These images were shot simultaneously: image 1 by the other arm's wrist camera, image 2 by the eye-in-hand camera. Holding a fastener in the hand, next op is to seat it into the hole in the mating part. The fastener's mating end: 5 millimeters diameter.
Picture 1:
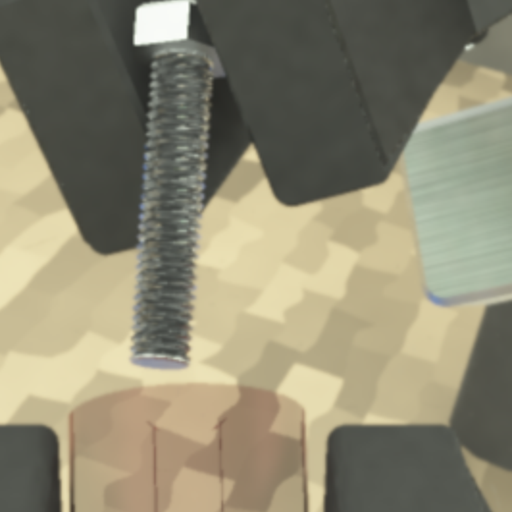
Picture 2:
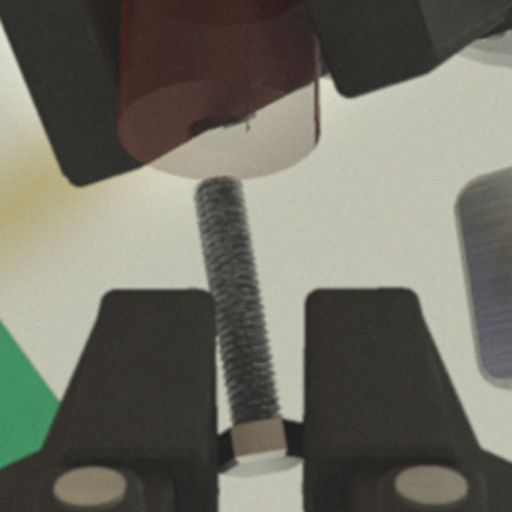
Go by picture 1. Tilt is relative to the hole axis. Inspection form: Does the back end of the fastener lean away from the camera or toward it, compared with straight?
The back end leans 7.9° toward the camera.
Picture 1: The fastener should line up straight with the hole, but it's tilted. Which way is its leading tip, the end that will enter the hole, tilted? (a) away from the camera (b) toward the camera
a
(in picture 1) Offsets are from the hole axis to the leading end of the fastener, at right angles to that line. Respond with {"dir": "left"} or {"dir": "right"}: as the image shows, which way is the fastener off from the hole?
{"dir": "left"}
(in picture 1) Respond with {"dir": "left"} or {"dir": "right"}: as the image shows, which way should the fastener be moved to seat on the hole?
{"dir": "right"}
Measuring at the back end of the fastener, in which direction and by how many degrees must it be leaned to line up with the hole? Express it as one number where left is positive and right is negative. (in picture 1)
+5.9°
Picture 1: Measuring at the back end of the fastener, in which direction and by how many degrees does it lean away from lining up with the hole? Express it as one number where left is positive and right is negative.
-5.9°
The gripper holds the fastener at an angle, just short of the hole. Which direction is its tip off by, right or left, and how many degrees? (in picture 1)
Left, 5.9 degrees
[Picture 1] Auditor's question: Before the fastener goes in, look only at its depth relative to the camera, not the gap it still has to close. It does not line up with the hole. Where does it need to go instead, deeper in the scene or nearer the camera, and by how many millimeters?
Deeper in the scene, 2.8 mm
